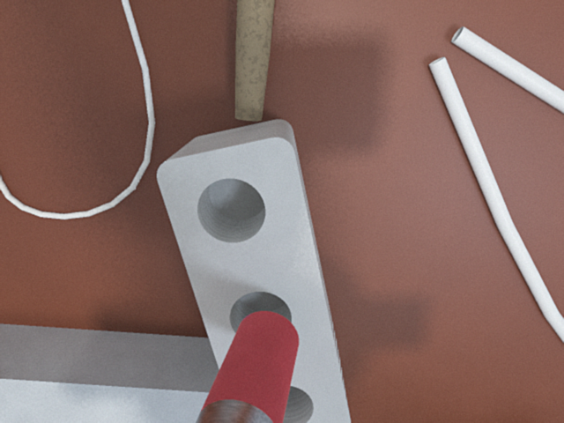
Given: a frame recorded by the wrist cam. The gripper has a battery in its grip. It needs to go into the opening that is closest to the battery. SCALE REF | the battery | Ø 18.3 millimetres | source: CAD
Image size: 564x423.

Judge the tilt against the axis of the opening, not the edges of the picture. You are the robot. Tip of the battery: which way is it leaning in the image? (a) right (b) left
a
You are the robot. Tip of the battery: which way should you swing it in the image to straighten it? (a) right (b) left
b
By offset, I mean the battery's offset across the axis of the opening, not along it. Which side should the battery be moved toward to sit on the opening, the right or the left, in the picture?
left
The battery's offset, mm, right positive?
3 mm
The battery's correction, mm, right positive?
-3 mm
